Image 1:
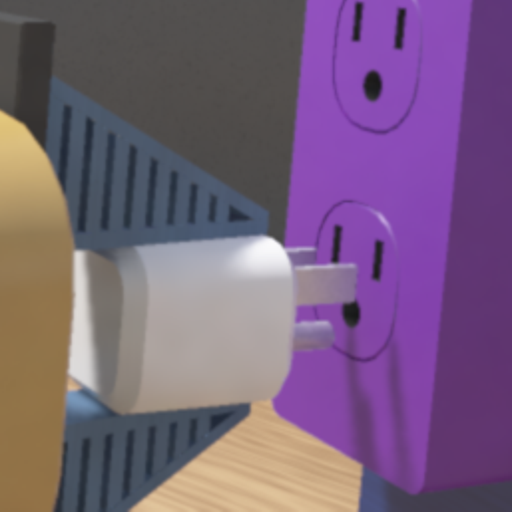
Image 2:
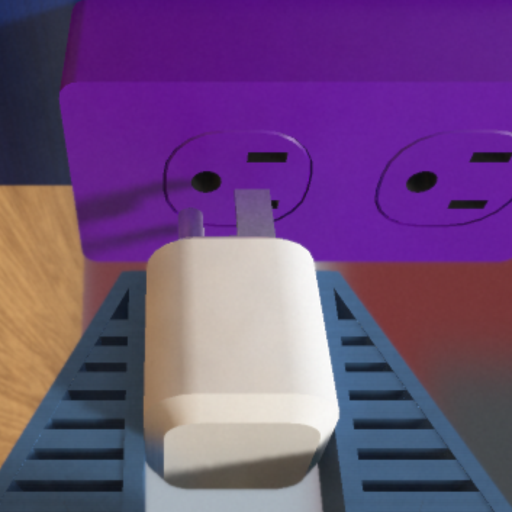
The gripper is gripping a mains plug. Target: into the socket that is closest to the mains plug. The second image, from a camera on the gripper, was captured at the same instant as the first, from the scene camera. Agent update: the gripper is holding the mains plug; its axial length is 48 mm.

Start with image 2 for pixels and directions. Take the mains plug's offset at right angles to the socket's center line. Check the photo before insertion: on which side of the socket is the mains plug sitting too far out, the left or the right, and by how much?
The left, 3.5 mm
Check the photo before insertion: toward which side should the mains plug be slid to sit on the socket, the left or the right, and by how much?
The right, 3.5 mm
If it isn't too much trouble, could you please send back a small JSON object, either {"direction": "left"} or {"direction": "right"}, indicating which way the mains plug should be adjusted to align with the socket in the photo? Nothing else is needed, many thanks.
{"direction": "right"}
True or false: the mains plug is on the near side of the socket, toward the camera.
False
